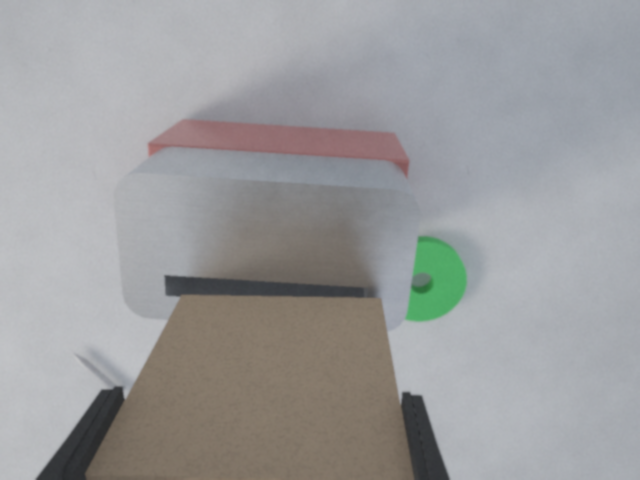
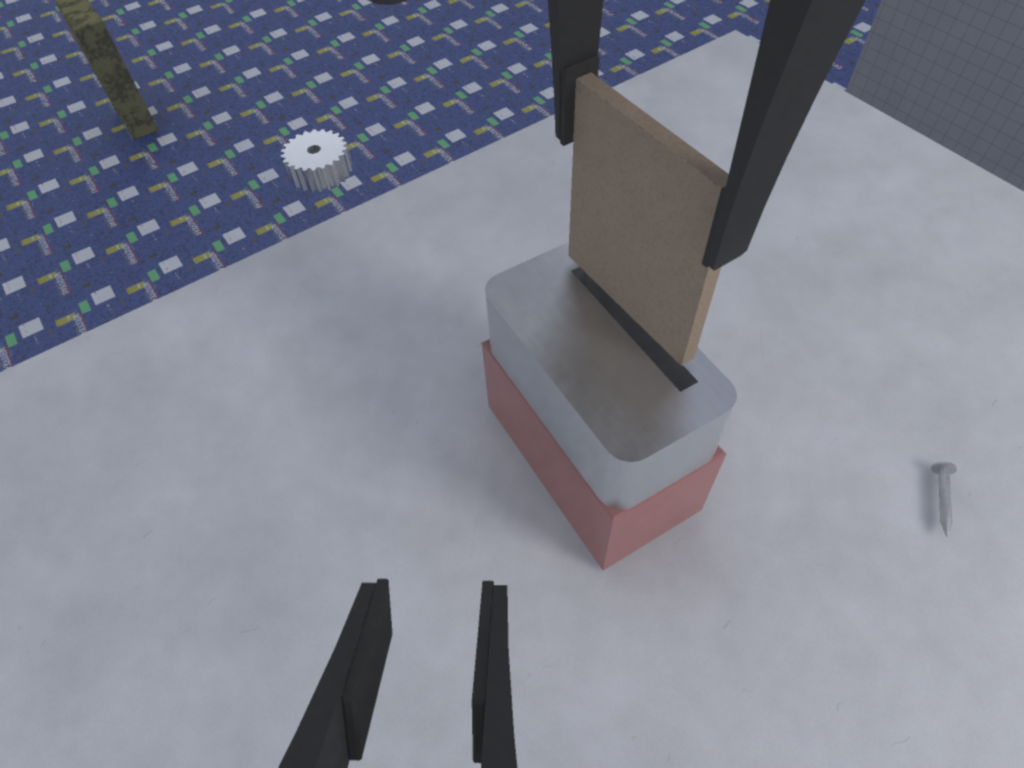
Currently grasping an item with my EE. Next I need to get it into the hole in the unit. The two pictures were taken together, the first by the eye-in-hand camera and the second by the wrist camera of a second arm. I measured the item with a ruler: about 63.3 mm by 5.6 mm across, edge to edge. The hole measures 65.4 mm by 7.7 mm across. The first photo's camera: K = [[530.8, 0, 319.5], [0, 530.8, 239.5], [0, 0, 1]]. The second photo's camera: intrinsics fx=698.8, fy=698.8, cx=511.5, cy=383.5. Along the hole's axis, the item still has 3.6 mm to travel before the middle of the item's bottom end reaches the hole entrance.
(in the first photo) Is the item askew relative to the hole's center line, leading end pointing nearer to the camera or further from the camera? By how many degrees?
0°

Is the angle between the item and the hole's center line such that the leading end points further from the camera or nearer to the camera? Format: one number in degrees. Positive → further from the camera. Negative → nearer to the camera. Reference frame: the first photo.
0

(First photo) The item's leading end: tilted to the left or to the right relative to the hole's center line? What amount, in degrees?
0°

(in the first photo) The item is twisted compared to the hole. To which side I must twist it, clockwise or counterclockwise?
Clockwise

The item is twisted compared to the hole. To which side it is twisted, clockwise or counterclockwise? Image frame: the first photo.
Counterclockwise

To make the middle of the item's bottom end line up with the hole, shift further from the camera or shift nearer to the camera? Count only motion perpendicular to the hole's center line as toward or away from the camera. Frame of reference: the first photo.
nearer

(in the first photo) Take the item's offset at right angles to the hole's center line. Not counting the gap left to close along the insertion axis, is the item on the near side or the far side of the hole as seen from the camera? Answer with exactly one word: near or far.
far

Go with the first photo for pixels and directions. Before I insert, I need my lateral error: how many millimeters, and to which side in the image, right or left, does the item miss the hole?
5.6 mm, right

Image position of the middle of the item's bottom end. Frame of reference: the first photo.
[281, 303]

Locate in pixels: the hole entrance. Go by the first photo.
[266, 291]

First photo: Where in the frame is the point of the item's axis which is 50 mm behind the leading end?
[262, 411]

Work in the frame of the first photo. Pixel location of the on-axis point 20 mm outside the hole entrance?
[258, 325]

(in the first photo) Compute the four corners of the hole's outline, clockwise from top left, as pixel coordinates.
[164, 274], [368, 287], [365, 308], [165, 296]

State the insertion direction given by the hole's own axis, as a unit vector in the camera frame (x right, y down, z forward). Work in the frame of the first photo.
[0.02, -0.39, 0.92]

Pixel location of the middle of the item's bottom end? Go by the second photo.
[627, 304]

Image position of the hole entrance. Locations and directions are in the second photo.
[630, 322]

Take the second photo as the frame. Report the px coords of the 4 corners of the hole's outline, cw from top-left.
[570, 270], [587, 262], [698, 381], [680, 392]

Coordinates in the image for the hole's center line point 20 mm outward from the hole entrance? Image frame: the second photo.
[637, 284]

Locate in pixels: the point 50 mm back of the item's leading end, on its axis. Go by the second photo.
[644, 192]

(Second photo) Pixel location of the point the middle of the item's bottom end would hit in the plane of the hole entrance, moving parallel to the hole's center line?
[626, 310]

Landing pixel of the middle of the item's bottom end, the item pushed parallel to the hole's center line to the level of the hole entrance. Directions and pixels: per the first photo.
[282, 298]
